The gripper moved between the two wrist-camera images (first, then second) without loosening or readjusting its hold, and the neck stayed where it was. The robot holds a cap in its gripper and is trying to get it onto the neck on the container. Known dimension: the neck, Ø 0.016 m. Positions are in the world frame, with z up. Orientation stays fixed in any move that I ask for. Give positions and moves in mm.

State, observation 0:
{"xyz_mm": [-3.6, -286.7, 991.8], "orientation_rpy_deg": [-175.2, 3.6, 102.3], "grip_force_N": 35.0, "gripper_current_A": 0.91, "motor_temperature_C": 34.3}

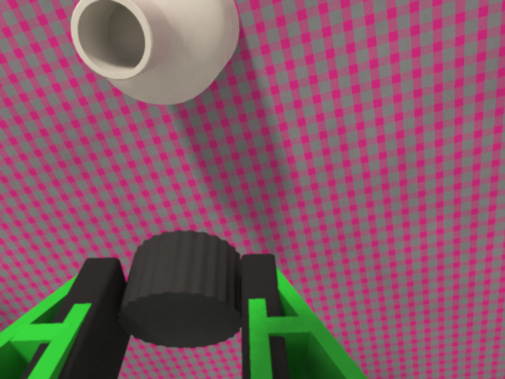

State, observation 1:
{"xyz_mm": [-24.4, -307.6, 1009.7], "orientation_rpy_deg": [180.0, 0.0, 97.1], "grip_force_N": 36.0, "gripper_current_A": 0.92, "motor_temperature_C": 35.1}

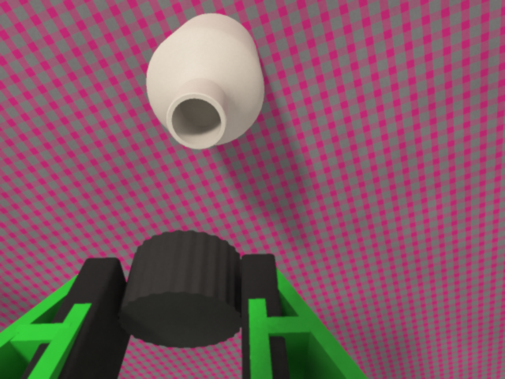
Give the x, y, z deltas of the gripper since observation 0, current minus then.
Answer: [-20.8, -20.9, 17.9]
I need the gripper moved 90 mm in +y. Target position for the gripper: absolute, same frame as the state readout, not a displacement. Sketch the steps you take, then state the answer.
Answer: Now at [-24.4, -307.6, 1009.7]
Move by [0.0, 90.0, 0.0]
x: -24.4 + 0.0 = -24.4
y: -307.6 + 90.0 = -217.6
z: 1009.7 + 0.0 = 1009.7
So: [-24.4, -217.6, 1009.7]
